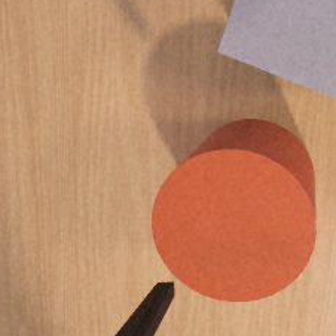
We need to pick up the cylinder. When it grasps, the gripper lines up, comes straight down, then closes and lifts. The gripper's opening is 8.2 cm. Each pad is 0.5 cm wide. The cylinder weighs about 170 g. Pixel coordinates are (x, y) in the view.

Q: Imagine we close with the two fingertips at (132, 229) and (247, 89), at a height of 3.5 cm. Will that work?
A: No.
